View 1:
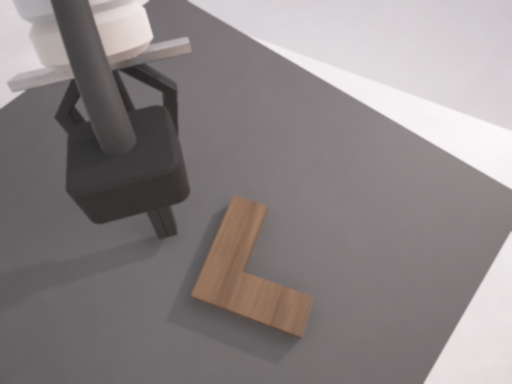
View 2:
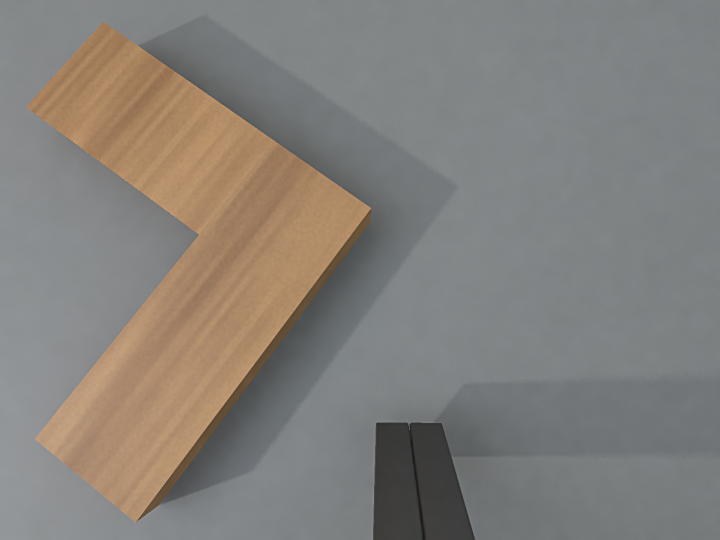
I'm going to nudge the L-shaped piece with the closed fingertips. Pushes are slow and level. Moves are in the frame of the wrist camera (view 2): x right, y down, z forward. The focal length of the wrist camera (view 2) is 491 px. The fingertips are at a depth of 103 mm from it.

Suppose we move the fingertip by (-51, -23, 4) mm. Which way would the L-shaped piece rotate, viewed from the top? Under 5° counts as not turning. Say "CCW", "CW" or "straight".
CW

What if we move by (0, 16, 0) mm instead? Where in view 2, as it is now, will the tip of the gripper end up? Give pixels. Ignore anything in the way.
(407, 524)
